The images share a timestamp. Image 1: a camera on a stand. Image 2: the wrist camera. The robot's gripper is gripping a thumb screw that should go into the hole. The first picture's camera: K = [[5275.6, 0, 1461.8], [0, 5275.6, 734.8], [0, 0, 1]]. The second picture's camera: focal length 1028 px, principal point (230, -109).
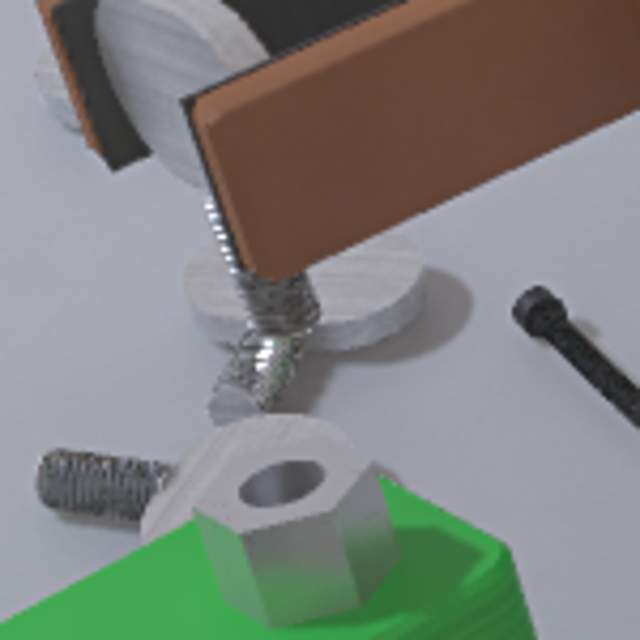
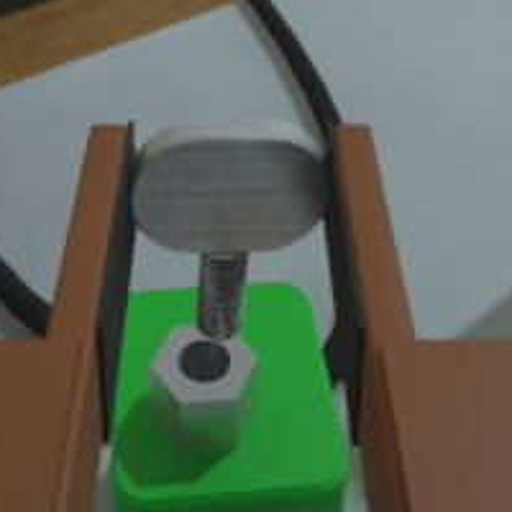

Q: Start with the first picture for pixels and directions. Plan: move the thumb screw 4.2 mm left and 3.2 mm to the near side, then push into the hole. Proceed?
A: Not yet. Swing the thumb screw's back end 2 degrees right and 3 degrees to the near side, pivoting on its tip. Then make that move, and slide it straight in.
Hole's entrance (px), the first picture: (282, 483)
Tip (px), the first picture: (287, 325)
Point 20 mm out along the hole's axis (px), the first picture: (210, 266)
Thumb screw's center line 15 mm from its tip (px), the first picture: (226, 158)
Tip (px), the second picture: (218, 324)
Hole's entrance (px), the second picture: (204, 360)
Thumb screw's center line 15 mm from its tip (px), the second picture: (226, 227)
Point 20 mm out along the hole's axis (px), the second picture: (205, 243)
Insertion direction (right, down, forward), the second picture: [-0.02, 0.92, 0.39]
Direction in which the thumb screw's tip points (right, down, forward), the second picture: [-0.07, 0.93, 0.37]
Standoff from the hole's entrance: 11.6 mm
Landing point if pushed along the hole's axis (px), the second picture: (217, 392)
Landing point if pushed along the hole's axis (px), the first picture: (327, 450)
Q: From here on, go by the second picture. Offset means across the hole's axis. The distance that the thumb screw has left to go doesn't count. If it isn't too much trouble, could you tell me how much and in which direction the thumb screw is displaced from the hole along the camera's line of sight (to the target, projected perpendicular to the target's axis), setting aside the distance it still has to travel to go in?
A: 5.0 mm toward the camera
